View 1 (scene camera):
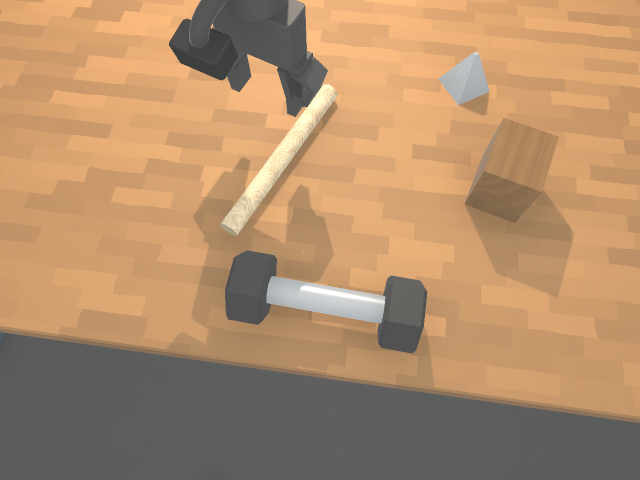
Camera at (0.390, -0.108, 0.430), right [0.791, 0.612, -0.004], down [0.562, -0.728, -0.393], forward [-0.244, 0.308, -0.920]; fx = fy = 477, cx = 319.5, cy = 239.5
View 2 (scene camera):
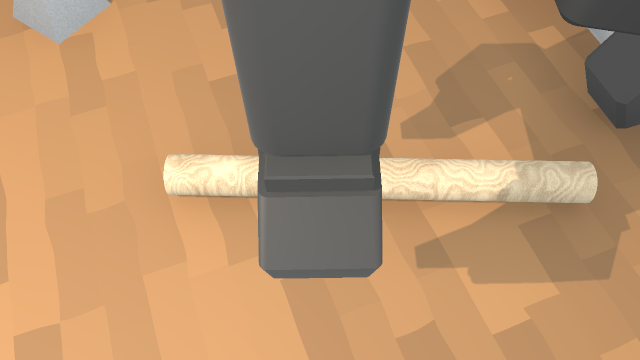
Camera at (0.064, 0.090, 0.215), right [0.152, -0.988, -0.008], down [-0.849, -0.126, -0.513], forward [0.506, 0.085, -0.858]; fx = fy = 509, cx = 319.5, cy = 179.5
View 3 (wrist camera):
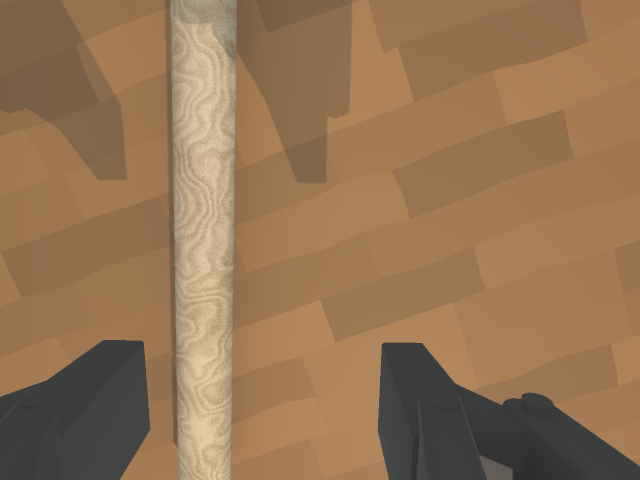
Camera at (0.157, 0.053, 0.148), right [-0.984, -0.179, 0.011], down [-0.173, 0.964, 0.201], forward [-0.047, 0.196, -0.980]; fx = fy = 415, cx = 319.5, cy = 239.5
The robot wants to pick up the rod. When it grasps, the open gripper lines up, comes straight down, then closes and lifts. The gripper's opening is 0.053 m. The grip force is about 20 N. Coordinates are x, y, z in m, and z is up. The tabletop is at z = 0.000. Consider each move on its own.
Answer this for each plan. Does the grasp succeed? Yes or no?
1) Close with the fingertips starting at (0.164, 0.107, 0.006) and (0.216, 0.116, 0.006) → Yes
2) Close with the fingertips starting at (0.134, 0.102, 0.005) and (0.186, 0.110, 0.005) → No
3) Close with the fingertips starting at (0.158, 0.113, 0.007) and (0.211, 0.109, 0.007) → Yes
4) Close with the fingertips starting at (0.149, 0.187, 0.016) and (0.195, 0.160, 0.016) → No
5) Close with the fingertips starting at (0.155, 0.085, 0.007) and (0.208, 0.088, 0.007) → Yes
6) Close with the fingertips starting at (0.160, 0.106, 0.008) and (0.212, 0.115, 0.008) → Yes
